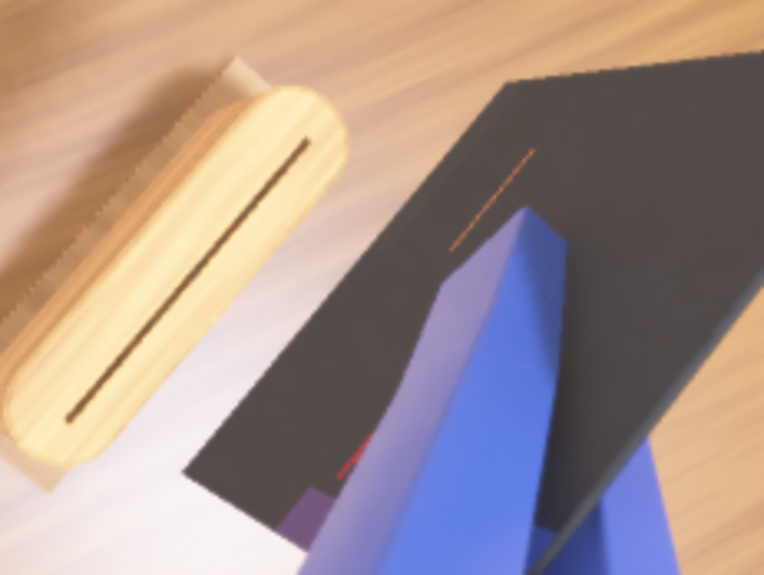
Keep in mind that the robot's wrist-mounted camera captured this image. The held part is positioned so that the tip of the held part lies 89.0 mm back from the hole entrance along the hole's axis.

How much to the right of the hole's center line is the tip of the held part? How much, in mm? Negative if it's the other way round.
1.4
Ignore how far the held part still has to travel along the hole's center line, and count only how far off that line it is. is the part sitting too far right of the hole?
yes
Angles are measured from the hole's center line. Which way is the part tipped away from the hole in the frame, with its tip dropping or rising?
rising
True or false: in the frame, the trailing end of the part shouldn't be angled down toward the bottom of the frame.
True
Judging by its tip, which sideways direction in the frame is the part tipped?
Left
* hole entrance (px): (190, 277)
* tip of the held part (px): (350, 274)
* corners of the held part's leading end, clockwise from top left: (497, 91), (503, 96), (195, 467), (188, 461)
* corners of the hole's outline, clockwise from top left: (301, 142), (307, 147), (75, 419), (68, 413)
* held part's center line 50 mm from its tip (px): (525, 299)
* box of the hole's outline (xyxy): [68, 142, 307, 419]
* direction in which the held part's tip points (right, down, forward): [-0.41, -0.04, 0.91]
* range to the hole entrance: 30.1 cm
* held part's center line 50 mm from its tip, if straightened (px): (500, 275)
